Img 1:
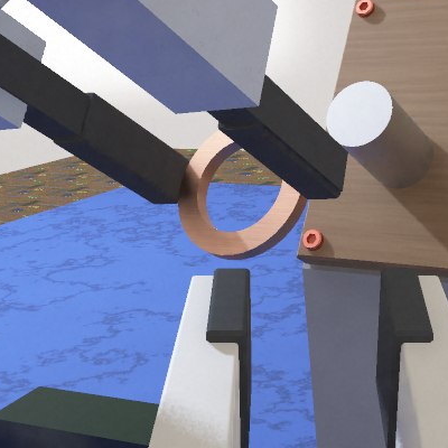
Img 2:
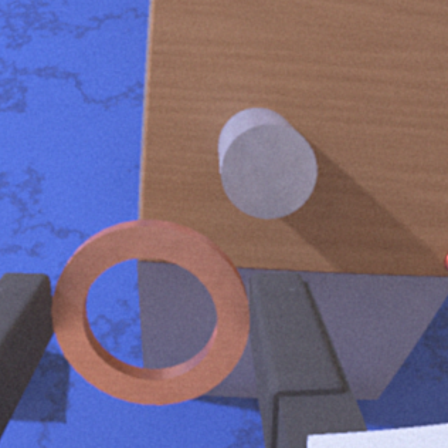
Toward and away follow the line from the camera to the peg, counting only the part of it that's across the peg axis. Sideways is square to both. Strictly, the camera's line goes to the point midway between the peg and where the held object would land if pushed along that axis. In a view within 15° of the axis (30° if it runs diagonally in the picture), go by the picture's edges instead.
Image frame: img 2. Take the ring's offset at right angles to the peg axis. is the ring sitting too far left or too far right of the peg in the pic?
too far left
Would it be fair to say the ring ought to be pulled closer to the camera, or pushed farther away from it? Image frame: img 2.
pulled
